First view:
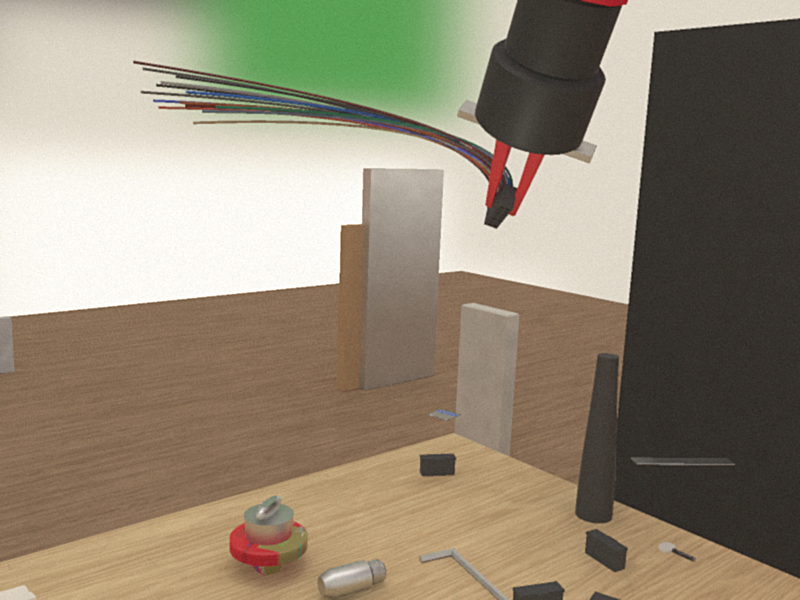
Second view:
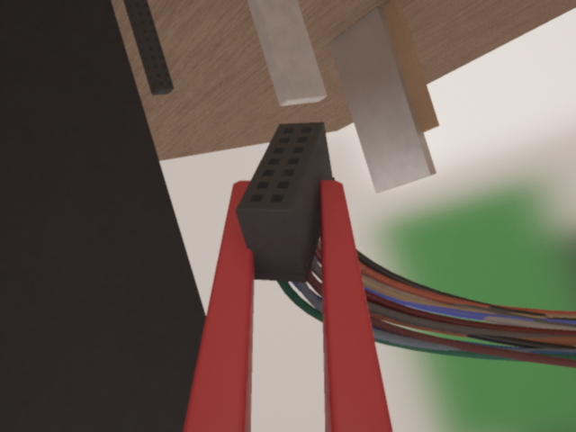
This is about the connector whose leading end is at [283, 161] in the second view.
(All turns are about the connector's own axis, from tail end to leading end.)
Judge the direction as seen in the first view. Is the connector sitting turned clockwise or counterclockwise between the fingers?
clockwise

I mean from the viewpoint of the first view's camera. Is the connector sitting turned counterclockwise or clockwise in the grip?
clockwise

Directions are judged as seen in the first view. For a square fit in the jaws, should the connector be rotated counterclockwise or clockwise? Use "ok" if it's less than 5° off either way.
counterclockwise

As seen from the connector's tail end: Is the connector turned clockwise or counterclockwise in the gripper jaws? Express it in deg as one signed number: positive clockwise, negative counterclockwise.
-14
